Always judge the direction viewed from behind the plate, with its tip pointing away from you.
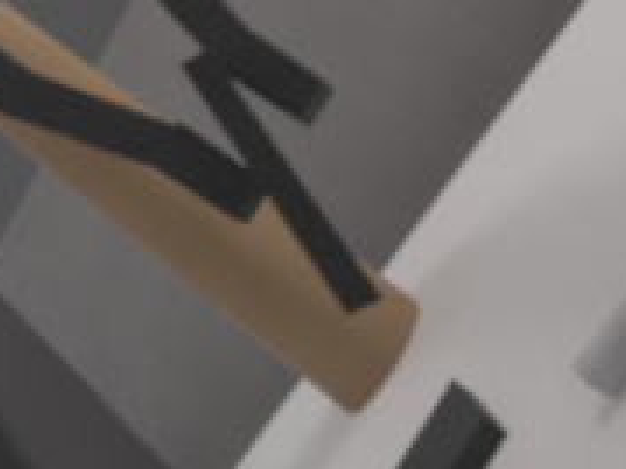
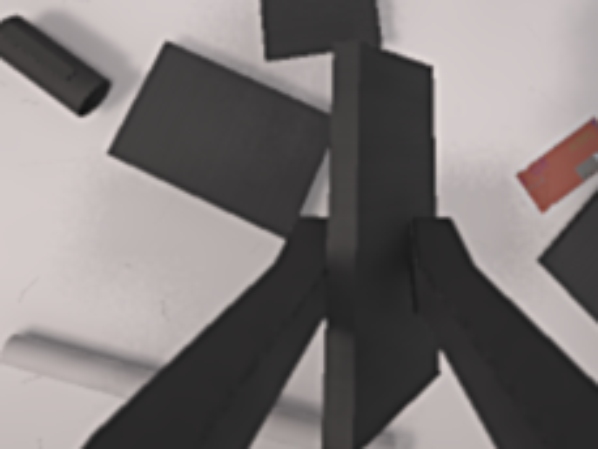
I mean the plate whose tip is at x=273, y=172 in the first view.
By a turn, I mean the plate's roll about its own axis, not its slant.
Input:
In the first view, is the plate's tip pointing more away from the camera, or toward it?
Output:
toward
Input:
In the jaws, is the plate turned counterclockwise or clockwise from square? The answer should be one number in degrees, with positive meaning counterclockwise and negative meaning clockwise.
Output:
26
